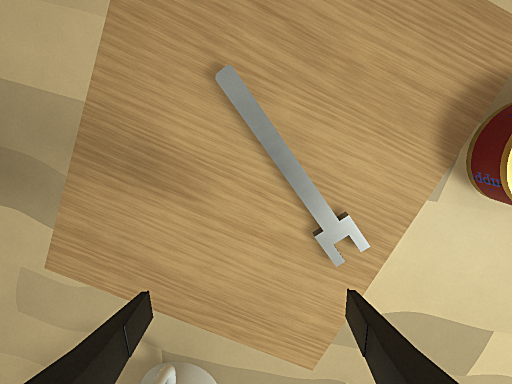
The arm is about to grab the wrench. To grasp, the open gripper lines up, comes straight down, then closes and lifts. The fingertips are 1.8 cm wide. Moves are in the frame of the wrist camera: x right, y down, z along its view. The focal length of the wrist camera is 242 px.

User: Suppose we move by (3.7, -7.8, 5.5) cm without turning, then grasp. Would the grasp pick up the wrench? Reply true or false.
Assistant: false

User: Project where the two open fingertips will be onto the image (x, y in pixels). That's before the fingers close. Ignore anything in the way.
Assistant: (228, 171) and (366, 168)

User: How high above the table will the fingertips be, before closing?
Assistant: 2.0 cm
